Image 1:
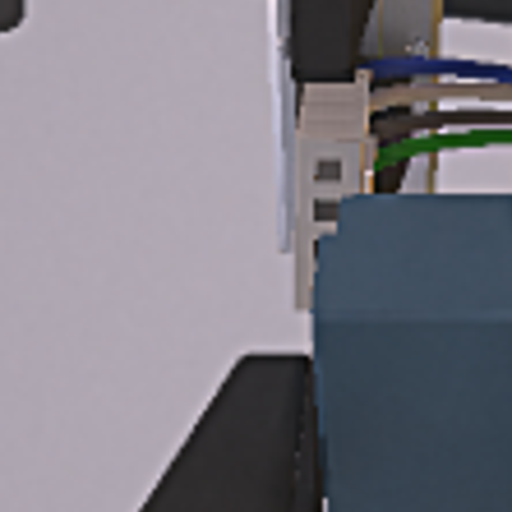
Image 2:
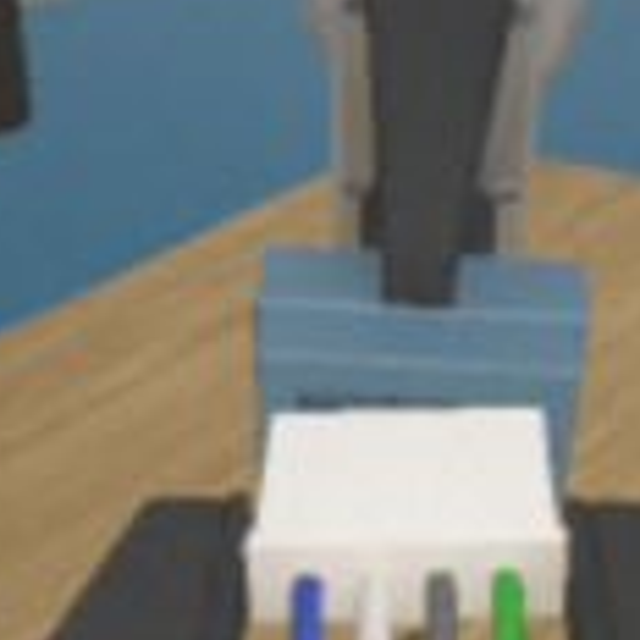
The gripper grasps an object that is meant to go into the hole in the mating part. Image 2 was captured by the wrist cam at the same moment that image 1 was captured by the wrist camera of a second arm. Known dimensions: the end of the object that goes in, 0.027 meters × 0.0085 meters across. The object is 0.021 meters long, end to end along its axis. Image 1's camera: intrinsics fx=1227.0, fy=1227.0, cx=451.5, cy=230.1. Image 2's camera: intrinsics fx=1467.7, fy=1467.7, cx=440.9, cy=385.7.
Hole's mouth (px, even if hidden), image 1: [429, 328]
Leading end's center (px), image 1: [326, 230]
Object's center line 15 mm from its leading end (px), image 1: [333, 176]
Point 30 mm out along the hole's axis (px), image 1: [429, 195]
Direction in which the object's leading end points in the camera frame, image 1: [0.02, 0.52, -0.86]
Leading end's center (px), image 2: [408, 443]
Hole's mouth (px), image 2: [414, 429]
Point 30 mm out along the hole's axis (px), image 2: [402, 602]
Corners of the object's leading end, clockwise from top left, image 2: [273, 412], [540, 406], [539, 472], [280, 478]
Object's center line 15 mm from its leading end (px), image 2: [407, 538]
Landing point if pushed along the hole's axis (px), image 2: [416, 333]
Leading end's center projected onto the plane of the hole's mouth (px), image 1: [314, 327]
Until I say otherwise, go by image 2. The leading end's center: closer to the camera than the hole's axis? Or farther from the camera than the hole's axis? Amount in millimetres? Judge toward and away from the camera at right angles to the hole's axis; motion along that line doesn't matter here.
14 mm closer
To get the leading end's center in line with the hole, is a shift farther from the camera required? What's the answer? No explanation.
Yes
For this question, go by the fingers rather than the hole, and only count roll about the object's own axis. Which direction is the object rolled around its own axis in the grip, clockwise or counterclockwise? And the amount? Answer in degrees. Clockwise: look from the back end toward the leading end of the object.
2° counterclockwise
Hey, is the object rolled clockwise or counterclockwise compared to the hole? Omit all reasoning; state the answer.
Counterclockwise
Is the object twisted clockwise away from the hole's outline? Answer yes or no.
No
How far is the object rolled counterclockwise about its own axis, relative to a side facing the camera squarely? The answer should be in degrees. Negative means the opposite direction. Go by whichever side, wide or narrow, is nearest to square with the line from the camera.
+2
